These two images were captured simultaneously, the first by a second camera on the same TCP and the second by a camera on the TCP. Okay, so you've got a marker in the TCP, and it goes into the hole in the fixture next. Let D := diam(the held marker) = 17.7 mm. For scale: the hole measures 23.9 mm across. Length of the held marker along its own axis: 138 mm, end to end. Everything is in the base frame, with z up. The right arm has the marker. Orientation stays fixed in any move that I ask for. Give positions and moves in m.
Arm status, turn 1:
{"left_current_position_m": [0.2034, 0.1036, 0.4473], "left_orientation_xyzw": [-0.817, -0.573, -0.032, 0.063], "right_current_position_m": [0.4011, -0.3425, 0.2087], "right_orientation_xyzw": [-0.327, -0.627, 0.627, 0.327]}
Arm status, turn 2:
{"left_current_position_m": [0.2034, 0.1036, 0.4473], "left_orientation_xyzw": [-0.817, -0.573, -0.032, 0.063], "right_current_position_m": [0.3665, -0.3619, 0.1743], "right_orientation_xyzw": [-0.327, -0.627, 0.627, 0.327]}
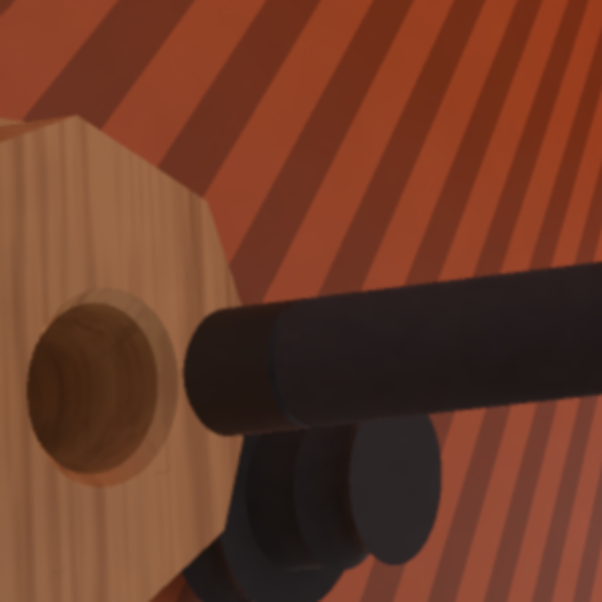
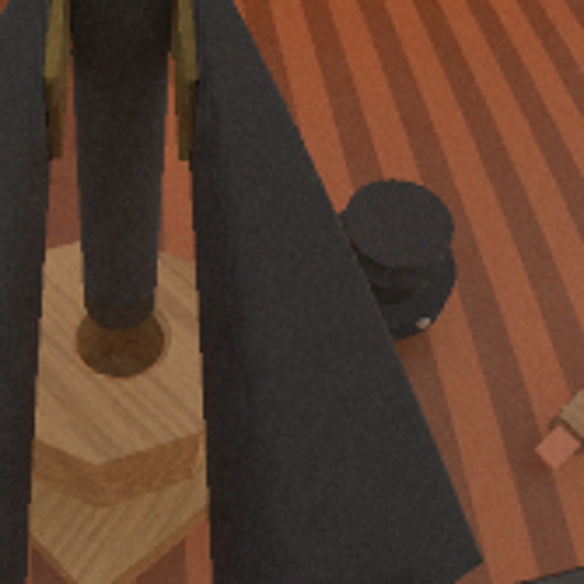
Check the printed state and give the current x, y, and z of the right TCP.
[0.3665, -0.3619, 0.1743]
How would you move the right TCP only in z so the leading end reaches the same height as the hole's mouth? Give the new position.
[0.3665, -0.3619, 0.1568]
